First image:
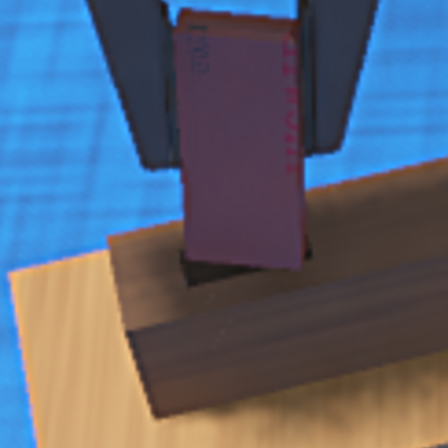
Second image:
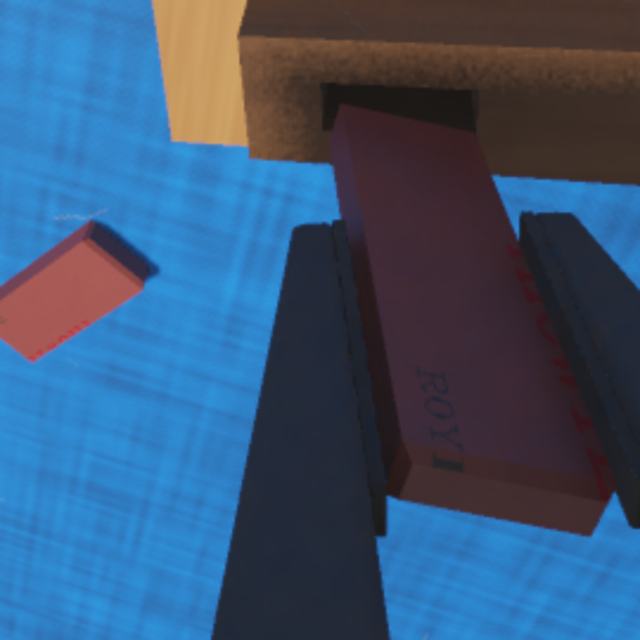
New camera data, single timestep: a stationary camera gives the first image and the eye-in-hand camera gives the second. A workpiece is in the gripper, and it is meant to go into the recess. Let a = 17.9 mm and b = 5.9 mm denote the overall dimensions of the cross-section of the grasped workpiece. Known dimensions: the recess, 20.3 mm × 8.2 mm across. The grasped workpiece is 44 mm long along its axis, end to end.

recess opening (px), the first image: [245, 254]
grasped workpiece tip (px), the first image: [246, 257]
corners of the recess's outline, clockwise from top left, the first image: [177, 251], [304, 221], [313, 258], [185, 288]
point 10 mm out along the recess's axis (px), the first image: [233, 210]
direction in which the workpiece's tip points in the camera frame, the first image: [-0.07, 0.70, 0.71]
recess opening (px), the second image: [398, 111]
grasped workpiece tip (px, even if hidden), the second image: [399, 132]
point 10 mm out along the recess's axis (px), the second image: [399, 169]
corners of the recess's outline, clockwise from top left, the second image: [320, 82], [479, 90], [477, 140], [322, 130]
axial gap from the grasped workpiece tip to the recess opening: 2 mm
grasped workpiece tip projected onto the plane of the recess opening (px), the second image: [399, 123]
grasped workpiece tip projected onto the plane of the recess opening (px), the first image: [248, 263]

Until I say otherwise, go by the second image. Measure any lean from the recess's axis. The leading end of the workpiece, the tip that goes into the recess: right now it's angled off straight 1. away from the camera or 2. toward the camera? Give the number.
1

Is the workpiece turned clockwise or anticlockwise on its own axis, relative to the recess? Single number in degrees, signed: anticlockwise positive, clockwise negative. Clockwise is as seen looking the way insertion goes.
-18.0

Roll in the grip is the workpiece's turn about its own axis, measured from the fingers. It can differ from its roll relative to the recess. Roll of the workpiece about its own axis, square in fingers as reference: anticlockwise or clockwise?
clockwise

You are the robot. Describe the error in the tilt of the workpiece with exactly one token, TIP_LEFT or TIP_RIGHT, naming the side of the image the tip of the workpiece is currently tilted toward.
TIP_LEFT

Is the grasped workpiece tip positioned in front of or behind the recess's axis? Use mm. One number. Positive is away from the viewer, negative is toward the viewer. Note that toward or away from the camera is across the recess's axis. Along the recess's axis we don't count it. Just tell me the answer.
2

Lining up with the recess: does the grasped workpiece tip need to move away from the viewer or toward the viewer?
toward
